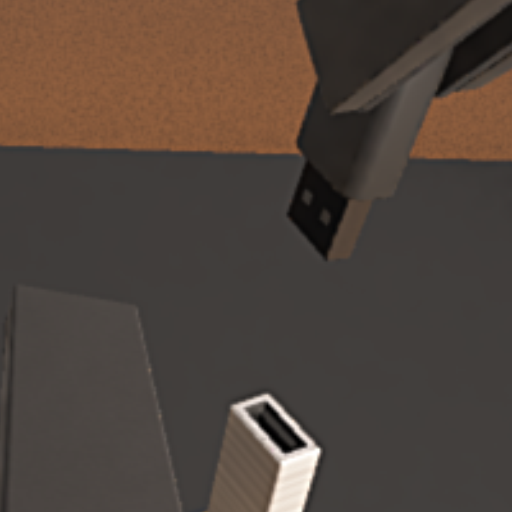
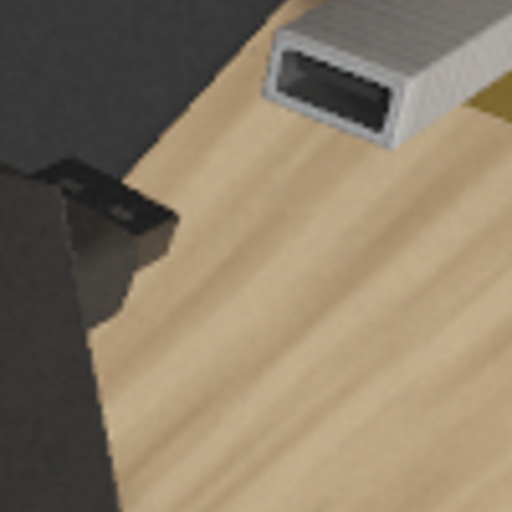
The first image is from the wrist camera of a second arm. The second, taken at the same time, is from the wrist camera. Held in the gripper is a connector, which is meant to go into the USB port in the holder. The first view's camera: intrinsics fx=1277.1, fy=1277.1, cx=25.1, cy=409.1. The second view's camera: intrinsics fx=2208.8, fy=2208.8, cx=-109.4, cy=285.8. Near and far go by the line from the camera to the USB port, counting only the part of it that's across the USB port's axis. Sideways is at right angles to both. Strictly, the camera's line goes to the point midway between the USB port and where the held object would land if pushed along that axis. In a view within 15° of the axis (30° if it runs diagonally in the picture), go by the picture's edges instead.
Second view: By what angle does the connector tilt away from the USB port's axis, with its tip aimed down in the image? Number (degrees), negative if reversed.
2
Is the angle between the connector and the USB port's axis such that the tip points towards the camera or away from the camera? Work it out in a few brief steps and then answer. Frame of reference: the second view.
Tip at (119, 205)
10 mm back along its center line: (63, 232)
If it were straight, that would be at (58, 242)
The difference has a component of 9.0 px towards the camera
At about 8.9 px/mm, that's 9.0 / 8.9 = 1.0 mm
Its back end leans asin(1.0 / 10) = 6° that way, so its tip points away from the camera
Answer: away
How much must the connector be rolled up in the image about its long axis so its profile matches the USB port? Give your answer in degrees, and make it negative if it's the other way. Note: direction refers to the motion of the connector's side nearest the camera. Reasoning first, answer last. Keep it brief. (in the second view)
Across its tip, its midline runs from (64, 175) to (175, 235)
Matched to the USB port, that would run from (63, 181) to (176, 230)
So it's rolled about 6° down in the image
Answer: 6
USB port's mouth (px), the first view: (275, 426)
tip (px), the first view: (317, 237)
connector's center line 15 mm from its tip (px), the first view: (349, 151)
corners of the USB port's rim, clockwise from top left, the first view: (242, 407), (266, 399), (309, 446), (284, 455)
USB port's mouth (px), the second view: (333, 89)
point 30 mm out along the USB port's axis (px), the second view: (184, 181)
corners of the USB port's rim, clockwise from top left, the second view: (284, 45), (394, 88), (382, 134), (274, 90)
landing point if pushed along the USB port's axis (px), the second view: (320, 83)
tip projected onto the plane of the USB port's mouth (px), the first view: (270, 421)
